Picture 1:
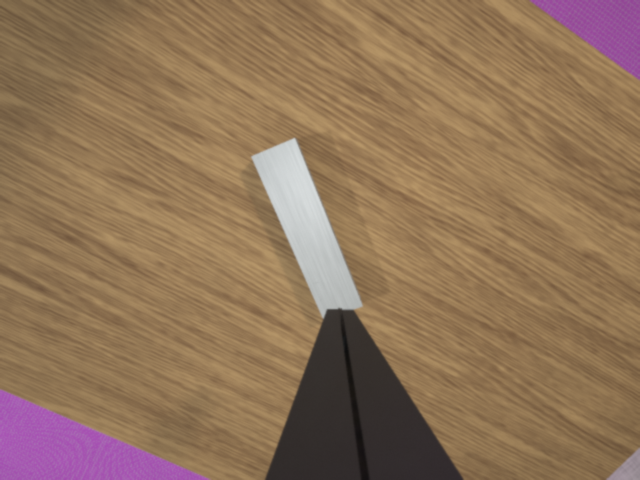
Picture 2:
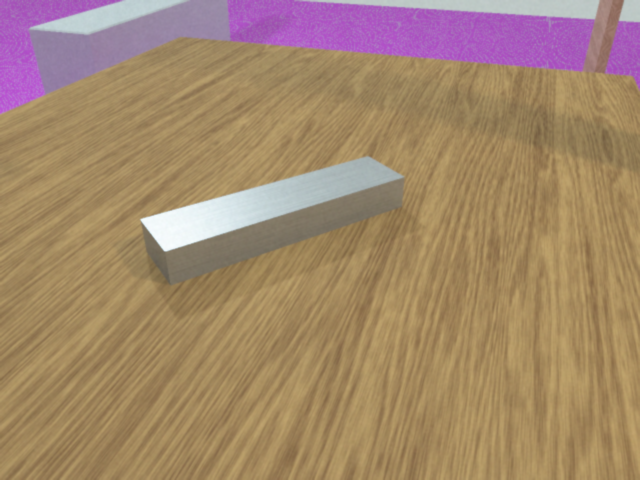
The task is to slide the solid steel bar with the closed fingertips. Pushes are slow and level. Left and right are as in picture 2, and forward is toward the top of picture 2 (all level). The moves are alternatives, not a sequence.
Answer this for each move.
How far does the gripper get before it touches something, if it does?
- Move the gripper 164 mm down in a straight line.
About 149 mm
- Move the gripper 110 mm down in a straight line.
All the way
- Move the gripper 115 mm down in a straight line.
All the way
